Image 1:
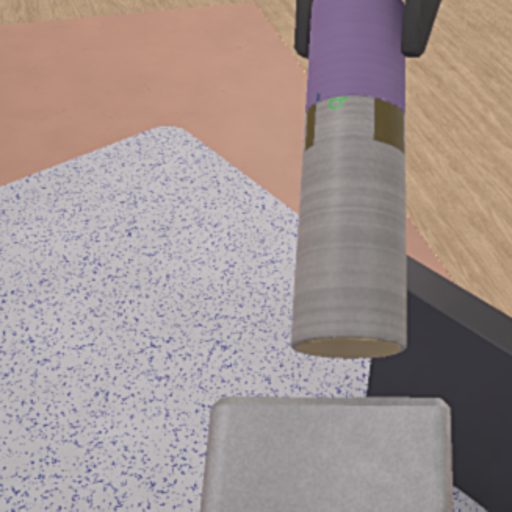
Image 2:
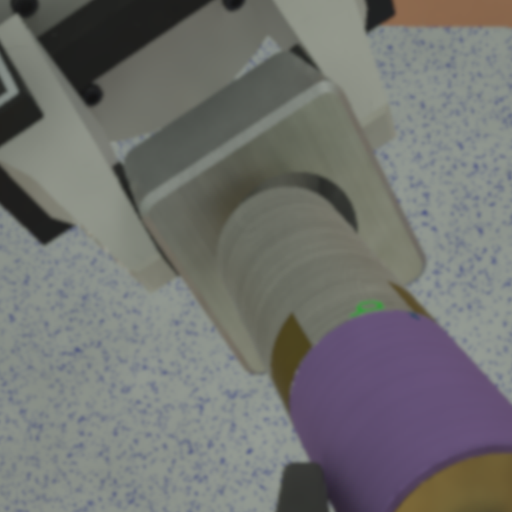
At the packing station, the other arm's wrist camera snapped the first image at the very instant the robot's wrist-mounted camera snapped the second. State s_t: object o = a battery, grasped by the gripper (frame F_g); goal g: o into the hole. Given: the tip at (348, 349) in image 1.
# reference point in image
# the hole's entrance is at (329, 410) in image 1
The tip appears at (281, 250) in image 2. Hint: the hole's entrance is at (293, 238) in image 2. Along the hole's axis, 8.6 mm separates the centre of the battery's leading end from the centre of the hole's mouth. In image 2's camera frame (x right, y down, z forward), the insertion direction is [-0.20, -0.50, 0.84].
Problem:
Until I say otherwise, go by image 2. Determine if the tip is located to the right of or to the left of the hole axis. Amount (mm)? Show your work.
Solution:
Tip at (281, 250), hole at (293, 238)
Gap along the axis ≈ 8.6 mm
Pushed straight in, it lands at (267, 230)
Its miss has a component of 26.7 px left
Scale that way ≈ 6.65 px/mm
Offset = 26.7 / 6.65 = 4.0 mm
So: 4.0 mm left
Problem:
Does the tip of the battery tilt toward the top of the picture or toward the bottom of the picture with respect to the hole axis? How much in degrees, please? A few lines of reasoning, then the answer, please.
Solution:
Tip at (281, 250)
50 mm back along its center line: (410, 441)
If it were straight, that would be at (410, 441)
The difference has a component of 0.9 px toward the bottom of the picture
At about 9.2 px/mm, that's 0.9 / 9.2 = 0.1 mm
Its tail end leans asin(0.1 / 50) = 0° that way
So: 0°
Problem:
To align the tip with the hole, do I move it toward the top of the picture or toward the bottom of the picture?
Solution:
Down
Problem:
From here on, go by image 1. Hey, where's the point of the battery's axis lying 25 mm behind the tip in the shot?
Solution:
(353, 199)
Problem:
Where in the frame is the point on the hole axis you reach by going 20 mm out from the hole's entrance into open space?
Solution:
(334, 282)
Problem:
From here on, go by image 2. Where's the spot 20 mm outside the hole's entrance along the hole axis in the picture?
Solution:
(332, 291)
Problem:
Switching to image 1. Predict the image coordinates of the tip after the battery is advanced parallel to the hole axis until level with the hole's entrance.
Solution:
(346, 408)
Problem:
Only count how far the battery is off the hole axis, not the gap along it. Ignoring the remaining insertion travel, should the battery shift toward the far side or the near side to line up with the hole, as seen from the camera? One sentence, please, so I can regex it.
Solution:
It should shift toward the far side.
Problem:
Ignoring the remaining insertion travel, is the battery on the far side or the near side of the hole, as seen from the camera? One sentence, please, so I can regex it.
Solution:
It is on the near side.
